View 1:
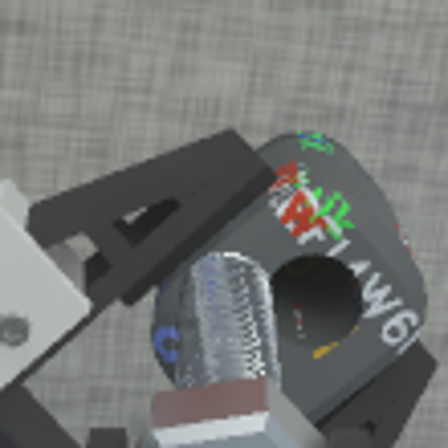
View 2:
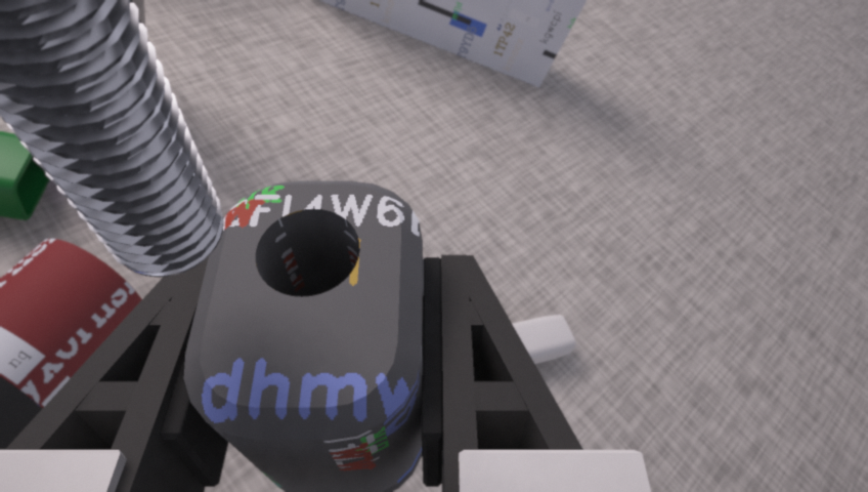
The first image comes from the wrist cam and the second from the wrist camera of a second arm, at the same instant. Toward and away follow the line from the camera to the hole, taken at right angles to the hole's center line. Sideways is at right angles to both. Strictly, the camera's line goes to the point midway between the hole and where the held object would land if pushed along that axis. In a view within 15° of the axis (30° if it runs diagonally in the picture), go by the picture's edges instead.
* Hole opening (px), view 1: (314, 301)
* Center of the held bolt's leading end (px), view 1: (226, 293)
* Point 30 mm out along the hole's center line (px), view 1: (333, 404)
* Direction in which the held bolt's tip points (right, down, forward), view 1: [0.01, -0.29, 0.96]
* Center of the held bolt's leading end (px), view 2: (169, 230)
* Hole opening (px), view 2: (307, 250)
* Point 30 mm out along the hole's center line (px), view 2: (228, 10)
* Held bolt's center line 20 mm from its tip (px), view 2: (66, 60)
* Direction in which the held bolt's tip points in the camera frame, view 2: [-0.08, 0.49, 0.87]
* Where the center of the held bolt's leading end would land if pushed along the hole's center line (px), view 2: (207, 288)
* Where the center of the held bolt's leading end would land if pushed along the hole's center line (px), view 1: (226, 263)
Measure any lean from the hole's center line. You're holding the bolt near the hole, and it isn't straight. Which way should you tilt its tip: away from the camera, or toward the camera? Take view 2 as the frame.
toward
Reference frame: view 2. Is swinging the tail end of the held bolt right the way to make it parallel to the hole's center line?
No
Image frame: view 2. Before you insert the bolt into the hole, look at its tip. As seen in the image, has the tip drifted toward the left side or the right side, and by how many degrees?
The left side, 2 degrees
